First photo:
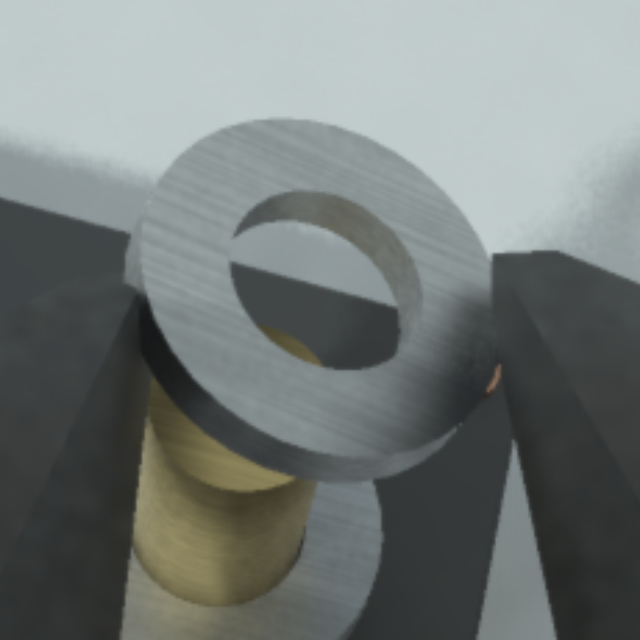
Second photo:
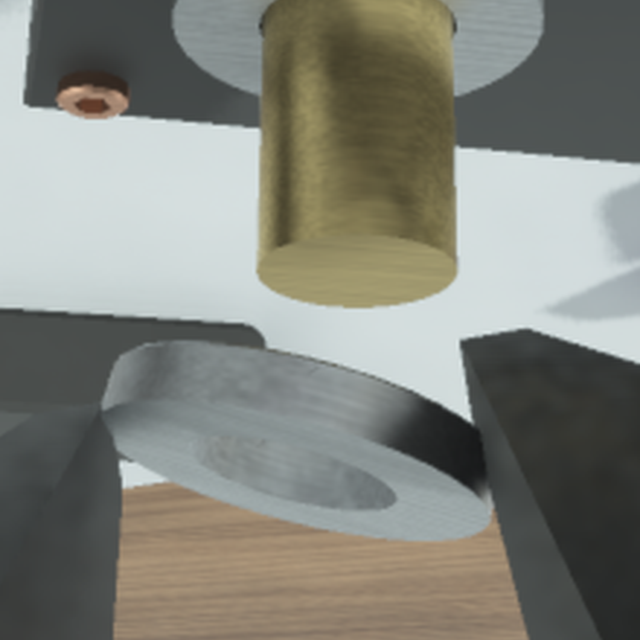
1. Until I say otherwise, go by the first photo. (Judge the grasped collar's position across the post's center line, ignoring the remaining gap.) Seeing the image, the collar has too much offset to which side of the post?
The right
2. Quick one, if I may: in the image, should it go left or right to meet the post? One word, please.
left
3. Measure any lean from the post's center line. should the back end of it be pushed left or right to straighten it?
left
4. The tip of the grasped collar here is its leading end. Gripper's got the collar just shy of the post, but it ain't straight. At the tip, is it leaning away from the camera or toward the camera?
Toward
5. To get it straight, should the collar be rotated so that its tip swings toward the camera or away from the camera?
Away from the camera
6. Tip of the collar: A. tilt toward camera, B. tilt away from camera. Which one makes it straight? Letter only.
B
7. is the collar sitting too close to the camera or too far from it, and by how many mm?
too far from the camera, 3.2 mm
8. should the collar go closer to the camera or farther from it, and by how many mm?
closer to the camera, 3.2 mm
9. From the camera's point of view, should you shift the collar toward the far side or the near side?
The near side
